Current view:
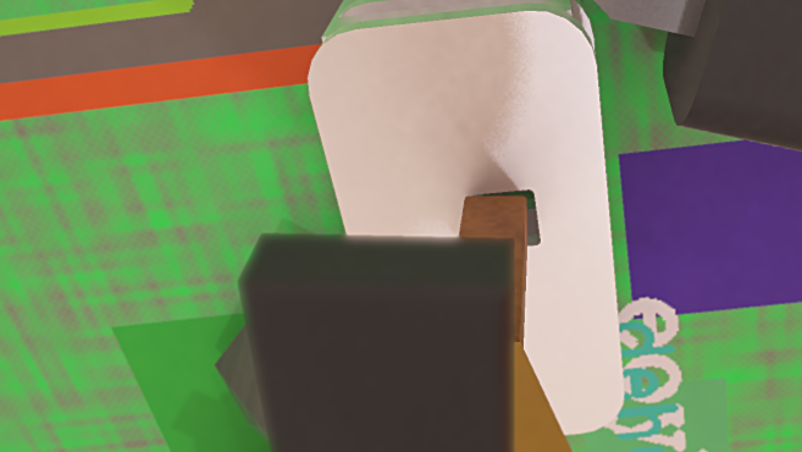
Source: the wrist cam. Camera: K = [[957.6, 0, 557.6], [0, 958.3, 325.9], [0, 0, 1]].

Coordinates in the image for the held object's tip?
(496, 223)
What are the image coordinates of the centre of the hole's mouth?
(506, 220)
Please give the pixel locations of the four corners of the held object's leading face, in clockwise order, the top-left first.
(464, 195), (526, 196), (527, 250), (467, 250)
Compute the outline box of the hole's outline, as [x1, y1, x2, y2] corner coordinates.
[469, 188, 541, 251]
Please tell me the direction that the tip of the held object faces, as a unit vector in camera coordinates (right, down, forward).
[-0.01, -0.58, 0.82]
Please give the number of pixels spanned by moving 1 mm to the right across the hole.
5.2
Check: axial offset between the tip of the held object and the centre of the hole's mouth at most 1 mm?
yes
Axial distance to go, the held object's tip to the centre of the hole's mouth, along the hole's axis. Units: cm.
0.0 cm
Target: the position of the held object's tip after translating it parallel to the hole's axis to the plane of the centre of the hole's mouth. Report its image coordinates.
(496, 223)
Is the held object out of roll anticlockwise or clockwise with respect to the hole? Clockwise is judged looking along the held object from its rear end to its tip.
clockwise
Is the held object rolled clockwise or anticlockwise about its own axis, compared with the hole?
clockwise
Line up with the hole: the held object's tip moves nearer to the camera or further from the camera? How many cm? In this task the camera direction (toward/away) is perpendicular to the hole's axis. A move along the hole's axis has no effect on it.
nearer, 0.1 cm
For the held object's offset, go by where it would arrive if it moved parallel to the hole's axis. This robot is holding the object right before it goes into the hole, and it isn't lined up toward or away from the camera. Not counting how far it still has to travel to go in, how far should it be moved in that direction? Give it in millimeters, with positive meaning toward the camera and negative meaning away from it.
+1 mm
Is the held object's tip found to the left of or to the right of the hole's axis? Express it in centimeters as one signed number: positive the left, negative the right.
0.2
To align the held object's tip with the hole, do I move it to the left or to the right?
right
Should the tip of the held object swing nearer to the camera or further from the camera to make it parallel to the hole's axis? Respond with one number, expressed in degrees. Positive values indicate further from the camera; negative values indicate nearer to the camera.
0
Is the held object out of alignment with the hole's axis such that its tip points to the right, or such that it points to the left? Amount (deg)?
0 degrees
